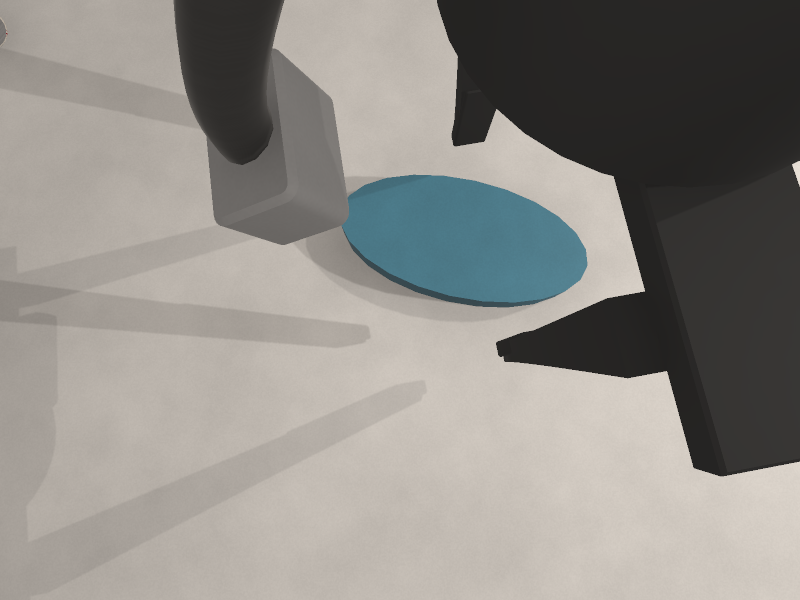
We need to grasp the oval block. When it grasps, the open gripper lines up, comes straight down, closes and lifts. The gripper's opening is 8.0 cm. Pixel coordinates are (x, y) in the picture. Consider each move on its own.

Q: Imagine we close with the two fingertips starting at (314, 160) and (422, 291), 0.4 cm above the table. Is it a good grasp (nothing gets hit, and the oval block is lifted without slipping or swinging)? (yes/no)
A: no

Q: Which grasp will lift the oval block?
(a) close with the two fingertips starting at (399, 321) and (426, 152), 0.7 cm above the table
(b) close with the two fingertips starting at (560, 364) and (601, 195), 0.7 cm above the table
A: (a)

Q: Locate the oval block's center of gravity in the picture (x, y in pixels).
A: (460, 241)
